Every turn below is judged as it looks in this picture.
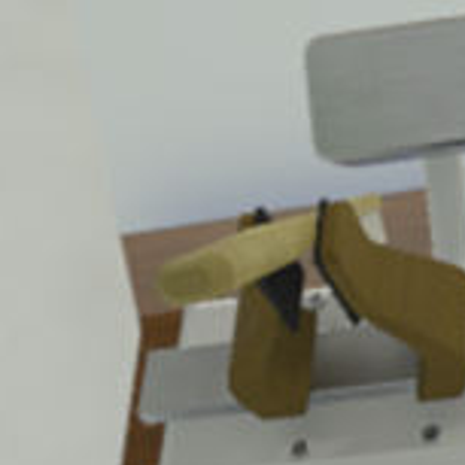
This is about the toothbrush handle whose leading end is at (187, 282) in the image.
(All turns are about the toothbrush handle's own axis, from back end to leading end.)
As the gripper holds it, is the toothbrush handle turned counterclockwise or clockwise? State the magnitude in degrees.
counterclockwise, 5 deg
